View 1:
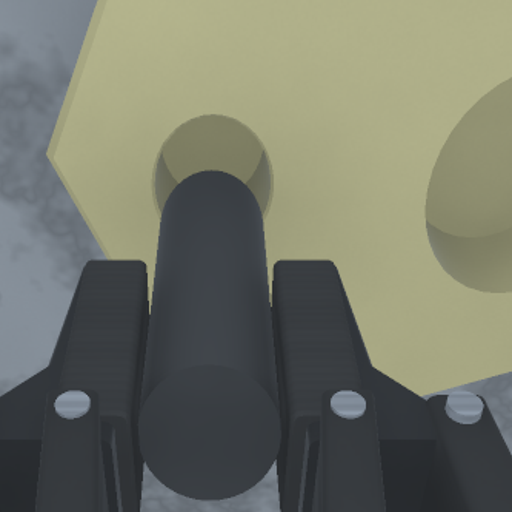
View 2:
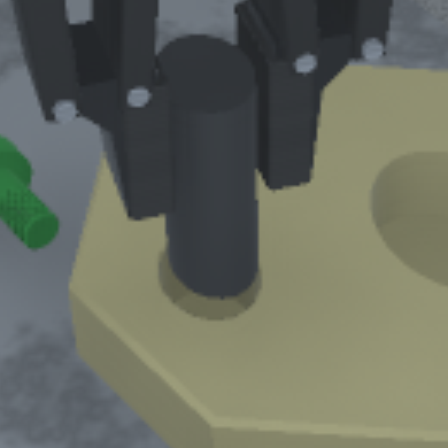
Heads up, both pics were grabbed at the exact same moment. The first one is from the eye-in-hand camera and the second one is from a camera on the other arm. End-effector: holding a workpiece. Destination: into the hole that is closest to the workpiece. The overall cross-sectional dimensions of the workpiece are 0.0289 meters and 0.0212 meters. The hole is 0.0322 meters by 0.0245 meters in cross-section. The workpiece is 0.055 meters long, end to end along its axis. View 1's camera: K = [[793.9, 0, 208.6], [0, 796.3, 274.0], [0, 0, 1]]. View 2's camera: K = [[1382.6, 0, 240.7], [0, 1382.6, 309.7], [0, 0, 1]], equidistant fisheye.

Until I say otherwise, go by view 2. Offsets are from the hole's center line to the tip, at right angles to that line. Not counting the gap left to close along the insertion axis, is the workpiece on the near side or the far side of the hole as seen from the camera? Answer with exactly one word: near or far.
near
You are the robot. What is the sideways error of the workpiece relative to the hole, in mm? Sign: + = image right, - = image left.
+1.1 mm
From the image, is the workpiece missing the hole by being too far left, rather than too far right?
No
